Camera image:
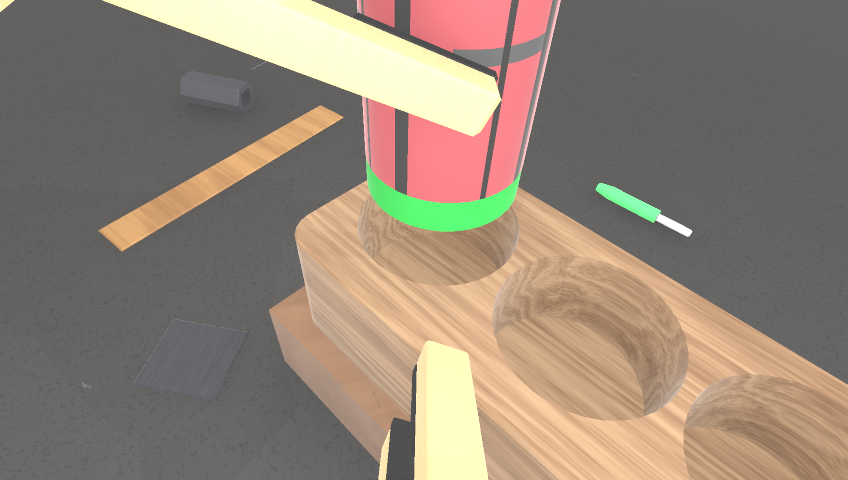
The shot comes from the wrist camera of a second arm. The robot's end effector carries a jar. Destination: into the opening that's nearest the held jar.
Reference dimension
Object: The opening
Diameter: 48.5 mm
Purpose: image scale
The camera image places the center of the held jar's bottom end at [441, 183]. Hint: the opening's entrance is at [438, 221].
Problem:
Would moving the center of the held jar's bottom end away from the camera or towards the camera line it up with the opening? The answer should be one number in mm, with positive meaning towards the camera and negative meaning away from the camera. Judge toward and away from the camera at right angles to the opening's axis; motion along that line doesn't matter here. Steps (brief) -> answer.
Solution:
Leading end at [441, 183], opening at [438, 221]
Gap along the axis ≈ 15.1 mm
Pushed straight in, it lands at [438, 221]
Its miss has a component of 0.0 px towards the camera
Scale that way ≈ 2.34 px/mm
Offset = 0.0 / 2.34 = 0.0 mm
So: 0.0
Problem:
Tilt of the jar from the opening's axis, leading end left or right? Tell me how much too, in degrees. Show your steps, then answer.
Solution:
Leading end at [441, 183]
30 mm back along its center line: [449, 86]
If it were straight, that would be at [449, 86]
The difference has a component of 0.0 px right
At about 4.25 px/mm, that's 0.0 / 4.25 = 0.0 mm
Its tail end leans asin(0.0 / 30) = 0° that way
So: 0°
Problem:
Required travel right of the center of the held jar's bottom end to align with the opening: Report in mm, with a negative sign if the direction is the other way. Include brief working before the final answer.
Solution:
Leading end at [441, 183], opening at [438, 221]
Gap along the axis ≈ 15.1 mm
Pushed straight in, it lands at [438, 221]
Its miss has a component of 0.0 px left
Scale that way ≈ 3.33 px/mm
Offset = 0.0 / 3.33 = 0.0 mm
So: 0.0
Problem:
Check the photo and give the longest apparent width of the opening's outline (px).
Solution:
162
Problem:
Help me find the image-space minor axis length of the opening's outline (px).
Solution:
114
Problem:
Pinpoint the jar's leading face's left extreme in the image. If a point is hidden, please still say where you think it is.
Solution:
[375, 178]
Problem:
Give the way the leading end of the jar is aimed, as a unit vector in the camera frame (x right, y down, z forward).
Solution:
[-0.04, 0.69, 0.73]
